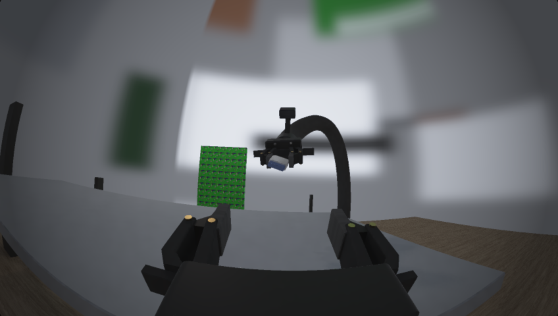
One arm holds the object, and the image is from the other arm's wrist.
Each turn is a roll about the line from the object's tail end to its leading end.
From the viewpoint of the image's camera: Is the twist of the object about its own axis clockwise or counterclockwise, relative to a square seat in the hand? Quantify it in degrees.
19 degrees clockwise
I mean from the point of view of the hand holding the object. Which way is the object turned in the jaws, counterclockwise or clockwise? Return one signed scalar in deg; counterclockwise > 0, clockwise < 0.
+19
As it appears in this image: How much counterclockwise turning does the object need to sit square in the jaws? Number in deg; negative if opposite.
+19
